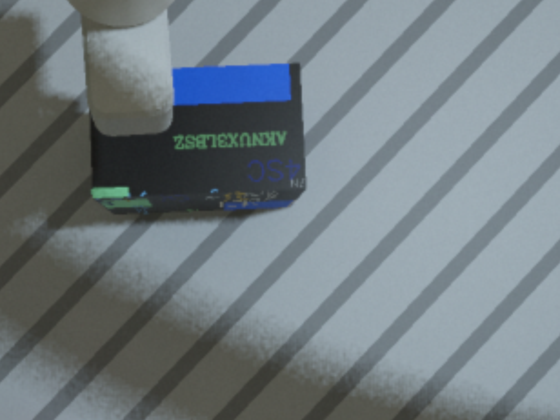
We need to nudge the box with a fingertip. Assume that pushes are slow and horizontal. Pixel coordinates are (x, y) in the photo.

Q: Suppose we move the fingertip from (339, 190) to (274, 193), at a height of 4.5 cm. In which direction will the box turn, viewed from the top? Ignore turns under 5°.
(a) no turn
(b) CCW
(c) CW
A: c
